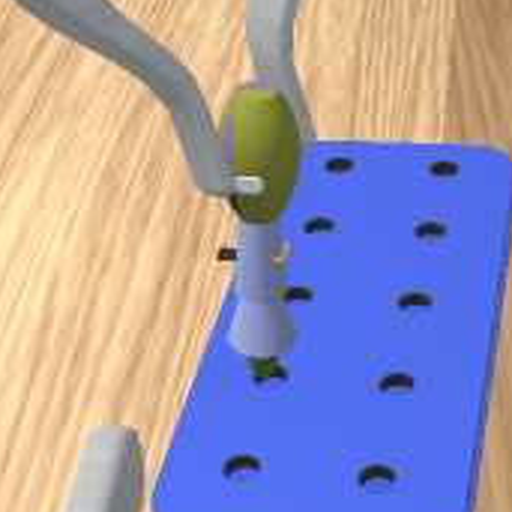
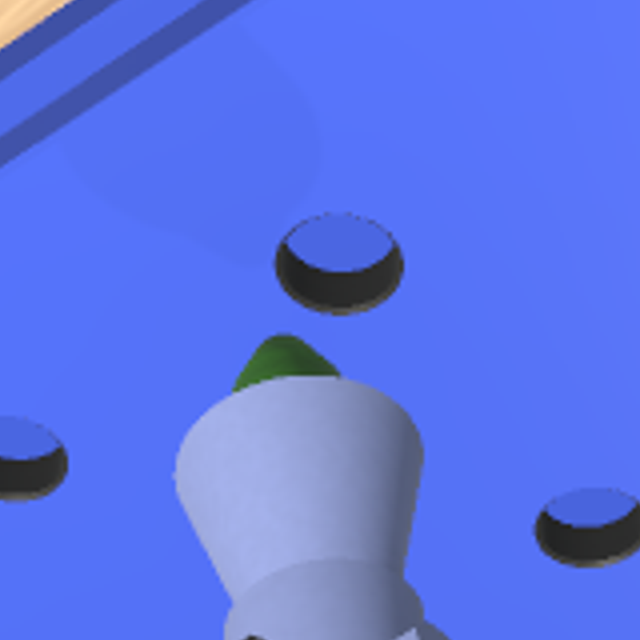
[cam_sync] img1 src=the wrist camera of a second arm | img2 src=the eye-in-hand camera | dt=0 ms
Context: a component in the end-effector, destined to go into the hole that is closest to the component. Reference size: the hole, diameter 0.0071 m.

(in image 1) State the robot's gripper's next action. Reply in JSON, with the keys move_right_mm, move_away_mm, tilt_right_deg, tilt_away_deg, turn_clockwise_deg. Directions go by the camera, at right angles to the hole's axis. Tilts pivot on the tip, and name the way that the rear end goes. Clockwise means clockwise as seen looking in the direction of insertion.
{"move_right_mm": 1.3, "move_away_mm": 4.0, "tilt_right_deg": -7, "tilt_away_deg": -4, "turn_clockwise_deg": 0}

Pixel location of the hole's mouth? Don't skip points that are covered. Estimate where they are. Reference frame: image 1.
(270, 376)

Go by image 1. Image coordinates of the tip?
(263, 373)

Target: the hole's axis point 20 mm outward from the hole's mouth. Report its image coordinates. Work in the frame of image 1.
(258, 306)

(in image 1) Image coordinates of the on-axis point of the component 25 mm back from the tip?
(260, 274)

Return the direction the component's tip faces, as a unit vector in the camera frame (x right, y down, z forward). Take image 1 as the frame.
[-0.05, 0.81, 0.59]

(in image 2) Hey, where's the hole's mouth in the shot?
(339, 265)

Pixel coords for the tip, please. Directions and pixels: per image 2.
(282, 355)

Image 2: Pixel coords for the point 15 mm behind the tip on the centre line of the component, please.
(310, 537)

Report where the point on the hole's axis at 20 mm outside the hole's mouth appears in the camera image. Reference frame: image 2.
(333, 506)

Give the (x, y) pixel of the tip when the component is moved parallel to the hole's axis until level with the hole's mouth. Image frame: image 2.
(284, 299)

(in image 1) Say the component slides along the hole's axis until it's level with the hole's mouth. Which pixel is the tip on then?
(266, 390)
